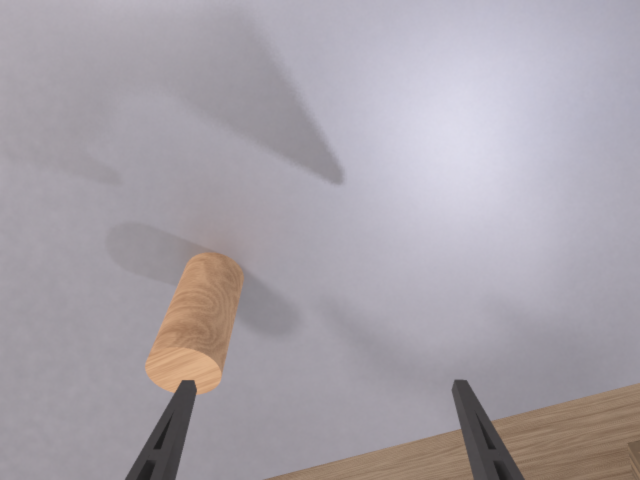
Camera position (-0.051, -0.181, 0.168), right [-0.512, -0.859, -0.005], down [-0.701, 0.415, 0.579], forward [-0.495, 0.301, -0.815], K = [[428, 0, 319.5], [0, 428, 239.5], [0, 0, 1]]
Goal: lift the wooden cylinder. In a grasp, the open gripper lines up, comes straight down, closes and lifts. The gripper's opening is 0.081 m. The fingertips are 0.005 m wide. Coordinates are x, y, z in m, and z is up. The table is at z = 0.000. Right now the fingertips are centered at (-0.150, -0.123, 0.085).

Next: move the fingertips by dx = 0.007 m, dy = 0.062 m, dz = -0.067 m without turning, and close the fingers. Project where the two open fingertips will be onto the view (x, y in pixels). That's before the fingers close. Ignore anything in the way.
(121, 298) and (289, 297)

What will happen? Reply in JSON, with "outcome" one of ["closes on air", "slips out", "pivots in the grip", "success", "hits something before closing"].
{"outcome": "success"}

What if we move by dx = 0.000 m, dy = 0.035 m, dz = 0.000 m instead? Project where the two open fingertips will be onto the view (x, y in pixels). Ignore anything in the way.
(116, 416) and (354, 416)

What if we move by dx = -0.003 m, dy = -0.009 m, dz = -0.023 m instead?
(237, 327) and (464, 327)

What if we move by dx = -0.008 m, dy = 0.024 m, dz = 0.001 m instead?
(157, 423) and (395, 423)

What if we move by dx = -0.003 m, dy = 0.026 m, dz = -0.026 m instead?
(166, 352) and (375, 352)

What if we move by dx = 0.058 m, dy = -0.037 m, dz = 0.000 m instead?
(152, 194) and (517, 193)

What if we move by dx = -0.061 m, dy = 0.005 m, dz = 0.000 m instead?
(288, 473) and (496, 473)

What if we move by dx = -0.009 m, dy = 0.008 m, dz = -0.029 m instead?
(212, 340) and (422, 340)

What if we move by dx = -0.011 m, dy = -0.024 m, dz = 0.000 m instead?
(279, 380) and (540, 380)
